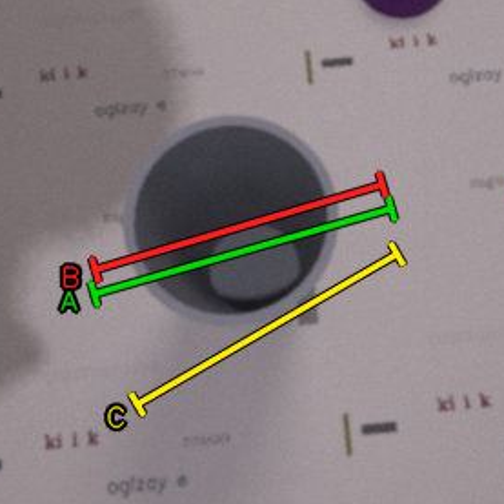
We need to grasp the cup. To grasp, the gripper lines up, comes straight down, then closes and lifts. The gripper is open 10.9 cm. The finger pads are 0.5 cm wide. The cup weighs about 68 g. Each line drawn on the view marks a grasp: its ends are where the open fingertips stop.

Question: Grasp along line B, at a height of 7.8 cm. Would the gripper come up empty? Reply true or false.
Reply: false
